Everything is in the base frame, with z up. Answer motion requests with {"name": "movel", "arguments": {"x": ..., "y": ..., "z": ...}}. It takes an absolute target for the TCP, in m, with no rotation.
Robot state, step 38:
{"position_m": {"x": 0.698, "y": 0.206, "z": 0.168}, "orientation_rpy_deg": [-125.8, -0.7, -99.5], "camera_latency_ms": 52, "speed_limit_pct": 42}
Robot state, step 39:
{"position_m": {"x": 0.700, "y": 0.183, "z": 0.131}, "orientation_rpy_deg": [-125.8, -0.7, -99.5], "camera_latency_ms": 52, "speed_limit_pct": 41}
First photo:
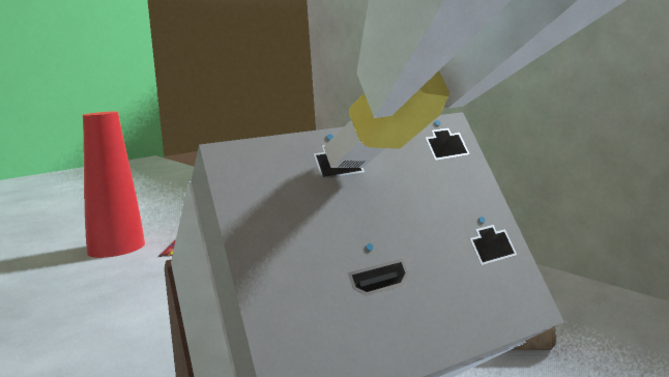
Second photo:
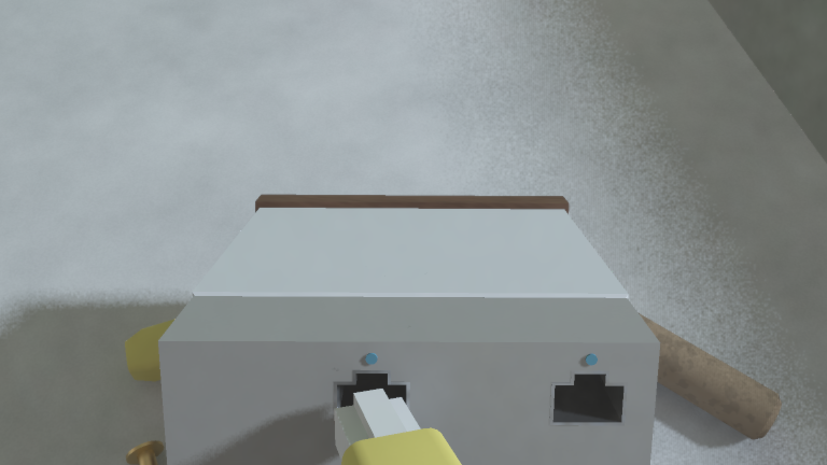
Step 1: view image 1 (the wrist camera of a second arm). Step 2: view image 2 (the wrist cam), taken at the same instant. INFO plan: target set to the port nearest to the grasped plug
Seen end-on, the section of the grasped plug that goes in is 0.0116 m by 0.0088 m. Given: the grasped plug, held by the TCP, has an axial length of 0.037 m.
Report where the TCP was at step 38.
{"x": 0.698, "y": 0.206, "z": 0.168}
